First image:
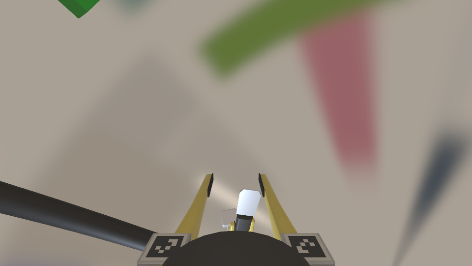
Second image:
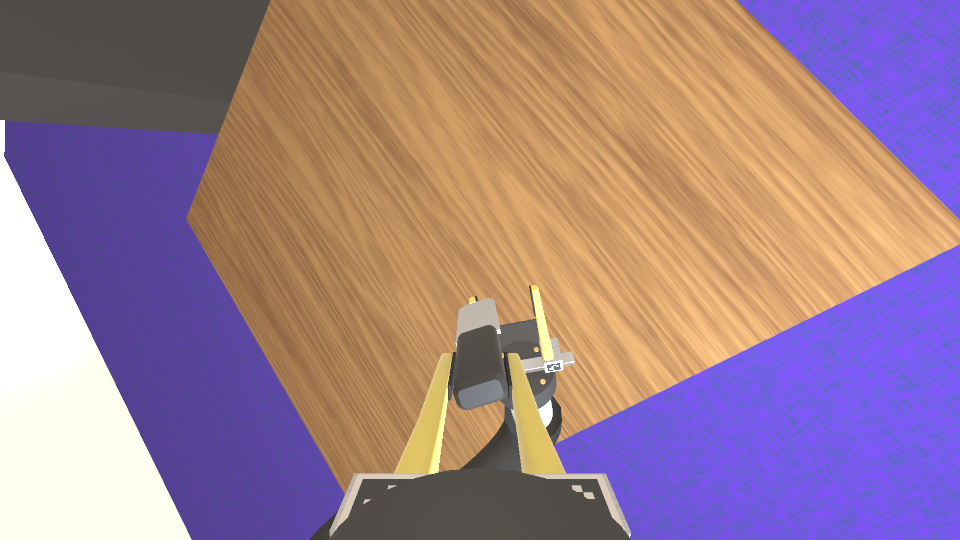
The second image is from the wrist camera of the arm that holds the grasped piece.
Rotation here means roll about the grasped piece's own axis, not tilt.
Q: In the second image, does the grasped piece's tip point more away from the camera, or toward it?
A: Away
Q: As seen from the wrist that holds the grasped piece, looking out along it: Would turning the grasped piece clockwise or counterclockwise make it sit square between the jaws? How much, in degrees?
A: 18 degrees clockwise
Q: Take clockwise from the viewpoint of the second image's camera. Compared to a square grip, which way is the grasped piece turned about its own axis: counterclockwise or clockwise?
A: Counterclockwise
